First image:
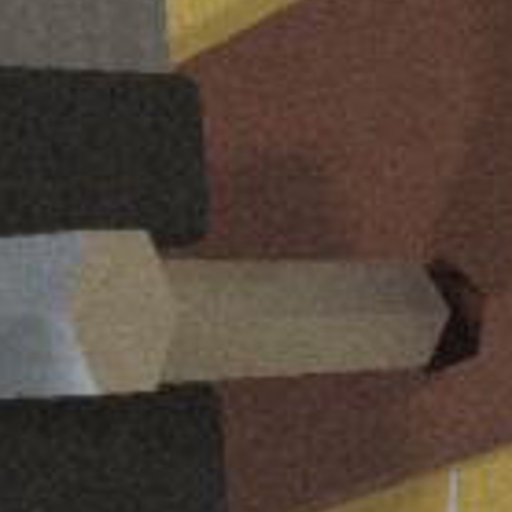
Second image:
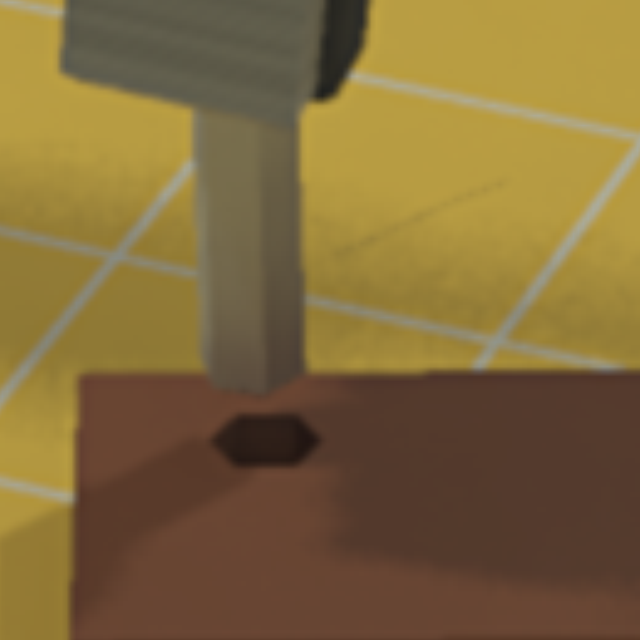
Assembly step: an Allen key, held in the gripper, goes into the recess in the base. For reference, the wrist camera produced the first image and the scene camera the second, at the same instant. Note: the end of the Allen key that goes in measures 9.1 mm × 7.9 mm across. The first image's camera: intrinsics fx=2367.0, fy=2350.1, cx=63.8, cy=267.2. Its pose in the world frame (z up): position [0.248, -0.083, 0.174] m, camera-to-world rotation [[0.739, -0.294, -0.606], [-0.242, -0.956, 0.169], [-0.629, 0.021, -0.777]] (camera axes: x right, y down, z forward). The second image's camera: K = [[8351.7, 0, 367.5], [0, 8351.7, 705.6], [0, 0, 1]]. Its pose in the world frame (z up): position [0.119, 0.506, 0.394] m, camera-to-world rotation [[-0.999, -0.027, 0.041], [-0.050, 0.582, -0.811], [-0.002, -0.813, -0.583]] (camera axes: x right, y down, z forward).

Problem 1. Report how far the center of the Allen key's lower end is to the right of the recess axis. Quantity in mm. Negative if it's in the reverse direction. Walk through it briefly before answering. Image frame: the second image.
Tip at [253, 370], recess at [266, 440]
Gap along the axis ≈ 6.8 mm
Pushed straight in, it lands at [254, 440]
Its miss has a component of 11.7 px left
Scale that way ≈ 12.19 px/mm
Offset = 11.7 / 12.19 = 1.0 mm
Answer: -1.0
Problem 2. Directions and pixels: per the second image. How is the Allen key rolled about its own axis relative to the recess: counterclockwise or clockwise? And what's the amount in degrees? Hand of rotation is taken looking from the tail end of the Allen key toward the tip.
clockwise, 17 deg
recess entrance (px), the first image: [436, 315]
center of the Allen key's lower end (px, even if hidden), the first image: [400, 315]
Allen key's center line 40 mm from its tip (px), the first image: [73, 324]
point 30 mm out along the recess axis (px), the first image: [213, 332]
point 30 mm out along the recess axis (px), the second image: [262, 128]
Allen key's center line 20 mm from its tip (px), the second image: [247, 164]
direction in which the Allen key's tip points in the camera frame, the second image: [0.02, 0.80, 0.60]
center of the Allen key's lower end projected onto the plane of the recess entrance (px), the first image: [446, 312]
